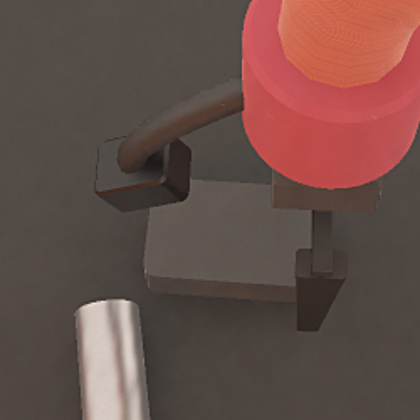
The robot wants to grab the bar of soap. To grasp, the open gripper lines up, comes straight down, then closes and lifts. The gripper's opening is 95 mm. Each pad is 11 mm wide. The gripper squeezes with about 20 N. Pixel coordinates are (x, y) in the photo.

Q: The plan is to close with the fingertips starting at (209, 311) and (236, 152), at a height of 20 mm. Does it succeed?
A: Yes.
